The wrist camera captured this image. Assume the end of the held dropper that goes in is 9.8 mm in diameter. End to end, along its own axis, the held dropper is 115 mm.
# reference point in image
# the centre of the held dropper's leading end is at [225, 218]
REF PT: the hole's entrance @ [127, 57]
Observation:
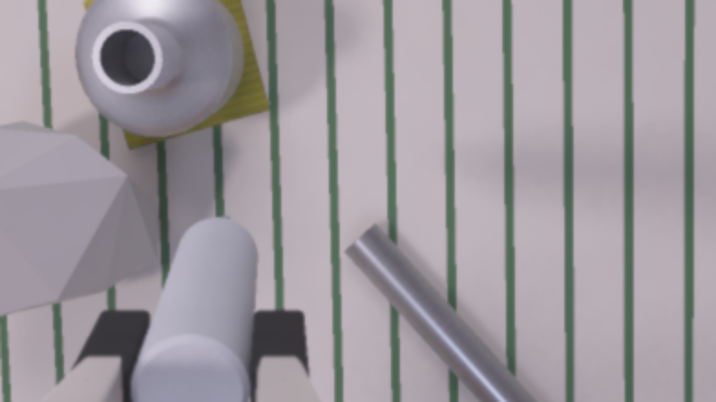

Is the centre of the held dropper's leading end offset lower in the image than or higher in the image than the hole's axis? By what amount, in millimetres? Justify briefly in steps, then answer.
Tip at [225, 218], hole at [127, 57]
Gap along the axis ≈ 17.3 mm
Pushed straight in, it lands at [231, 208]
Its miss has a component of 150.2 px down in the image
Scale that way ≈ 3.95 px/mm
Offset = 150.2 / 3.95 = 38.0 mm
=> 38.0 mm lower
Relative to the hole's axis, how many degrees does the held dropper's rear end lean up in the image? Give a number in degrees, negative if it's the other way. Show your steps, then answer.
Tip at [225, 218]
50 mm back along its center line: [214, 272]
If it were straight, that would be at [205, 256]
The difference has a component of 16.0 px down in the image
At about 4.92 px/mm, that's 16.0 / 4.92 = 3.3 mm
Its rear end leans asin(3.3 / 50) = 4° that way, so its tip points up in the image
=> -4
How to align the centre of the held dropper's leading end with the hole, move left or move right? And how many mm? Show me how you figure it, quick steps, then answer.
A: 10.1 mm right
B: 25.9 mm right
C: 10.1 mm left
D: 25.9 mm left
Tip at [225, 218], hole at [127, 57]
Gap along the axis ≈ 17.3 mm
Pushed straight in, it lands at [231, 208]
Its miss has a component of 100.4 px right
Scale that way ≈ 3.88 px/mm
Offset = 100.4 / 3.88 = 25.9 mm
=> D
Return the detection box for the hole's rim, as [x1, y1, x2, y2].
[99, 28, 155, 86]
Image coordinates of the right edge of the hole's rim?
[155, 57]
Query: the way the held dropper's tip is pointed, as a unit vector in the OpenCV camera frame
[0.00, -0.31, 0.95]
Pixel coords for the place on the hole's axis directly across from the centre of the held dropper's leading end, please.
[115, 58]
